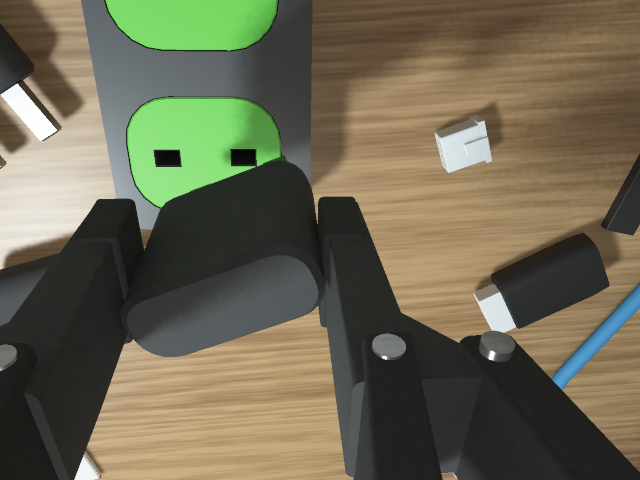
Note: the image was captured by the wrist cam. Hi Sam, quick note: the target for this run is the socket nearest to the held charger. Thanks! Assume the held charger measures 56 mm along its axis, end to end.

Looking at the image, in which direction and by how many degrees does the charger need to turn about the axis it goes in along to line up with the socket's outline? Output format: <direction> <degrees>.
clockwise 22
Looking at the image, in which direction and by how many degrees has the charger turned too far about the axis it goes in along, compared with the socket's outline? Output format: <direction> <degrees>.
counterclockwise 22
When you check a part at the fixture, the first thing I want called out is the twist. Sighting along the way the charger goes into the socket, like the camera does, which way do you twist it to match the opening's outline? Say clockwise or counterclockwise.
clockwise
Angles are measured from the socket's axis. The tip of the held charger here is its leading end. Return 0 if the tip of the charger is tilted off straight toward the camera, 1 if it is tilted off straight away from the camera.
0
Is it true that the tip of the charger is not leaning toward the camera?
No
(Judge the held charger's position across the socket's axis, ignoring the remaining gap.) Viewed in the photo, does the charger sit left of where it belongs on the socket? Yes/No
No
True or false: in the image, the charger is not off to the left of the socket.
True
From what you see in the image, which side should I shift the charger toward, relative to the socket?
The left
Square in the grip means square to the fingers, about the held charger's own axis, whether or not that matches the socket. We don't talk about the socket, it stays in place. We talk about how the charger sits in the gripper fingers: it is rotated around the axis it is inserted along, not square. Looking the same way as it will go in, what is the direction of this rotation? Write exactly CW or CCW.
CCW
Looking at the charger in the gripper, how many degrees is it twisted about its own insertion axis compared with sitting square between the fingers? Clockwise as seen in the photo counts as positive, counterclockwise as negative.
-22°
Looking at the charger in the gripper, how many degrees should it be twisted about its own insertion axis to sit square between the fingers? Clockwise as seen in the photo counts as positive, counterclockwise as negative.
22°
